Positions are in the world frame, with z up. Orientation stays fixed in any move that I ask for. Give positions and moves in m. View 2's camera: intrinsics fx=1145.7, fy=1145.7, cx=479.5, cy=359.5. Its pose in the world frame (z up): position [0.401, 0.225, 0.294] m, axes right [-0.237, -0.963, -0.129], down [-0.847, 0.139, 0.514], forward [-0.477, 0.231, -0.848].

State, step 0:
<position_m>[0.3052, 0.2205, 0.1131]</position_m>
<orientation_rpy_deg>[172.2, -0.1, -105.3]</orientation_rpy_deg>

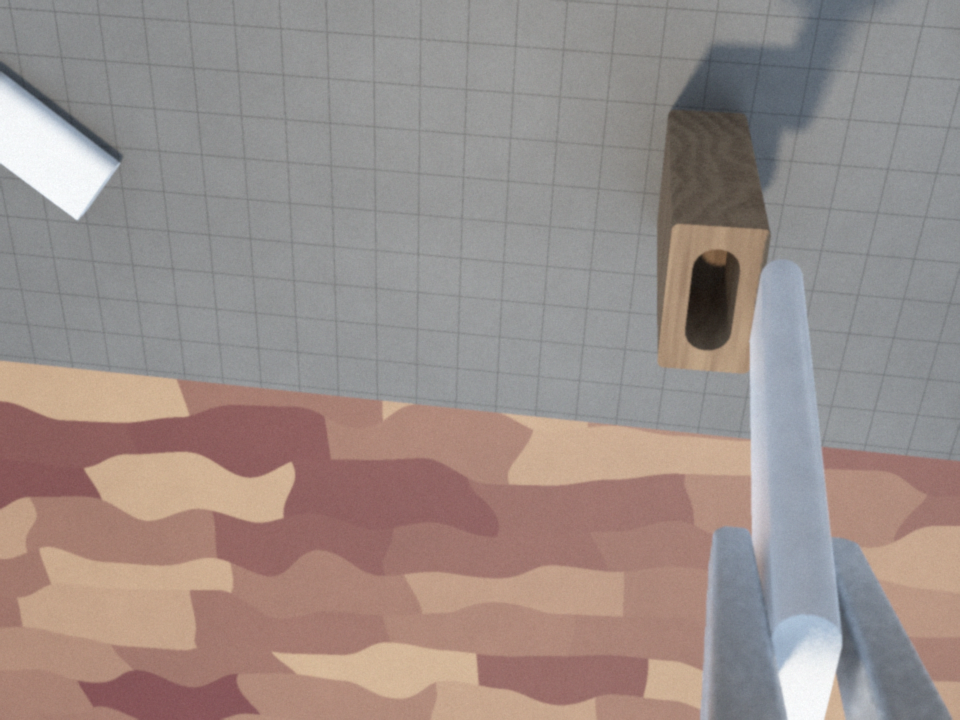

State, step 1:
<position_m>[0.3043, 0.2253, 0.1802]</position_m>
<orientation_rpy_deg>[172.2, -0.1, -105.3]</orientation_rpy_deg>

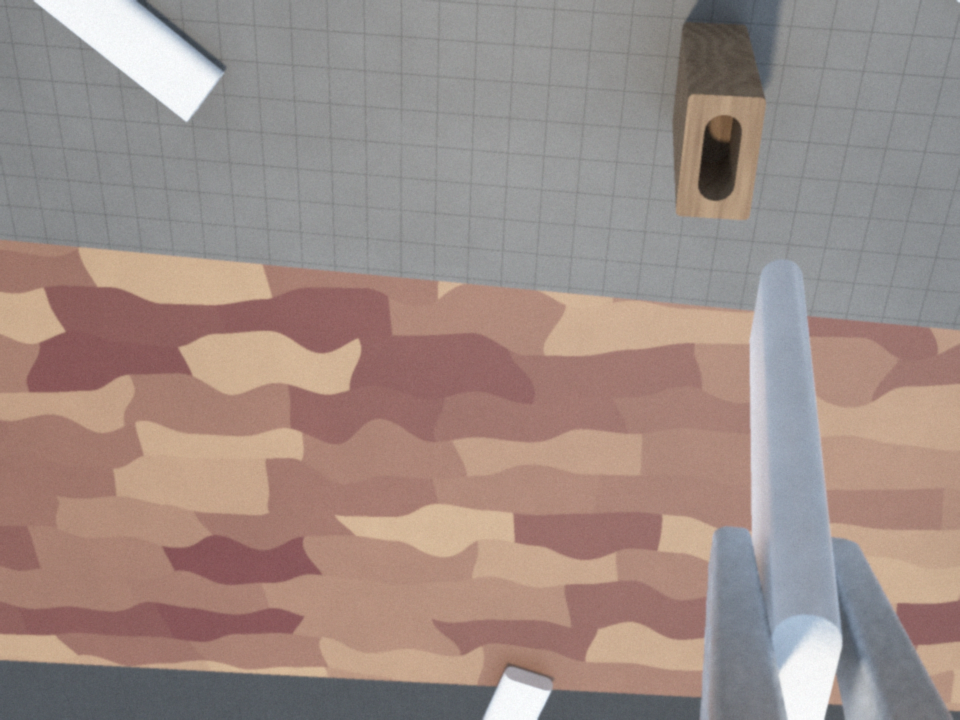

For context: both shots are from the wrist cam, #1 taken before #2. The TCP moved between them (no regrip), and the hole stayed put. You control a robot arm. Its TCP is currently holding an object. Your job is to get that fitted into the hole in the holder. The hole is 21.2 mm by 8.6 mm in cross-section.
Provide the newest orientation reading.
[172.2, -0.1, -105.3]
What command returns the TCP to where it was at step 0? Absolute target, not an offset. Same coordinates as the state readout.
[0.3052, 0.2205, 0.1131]
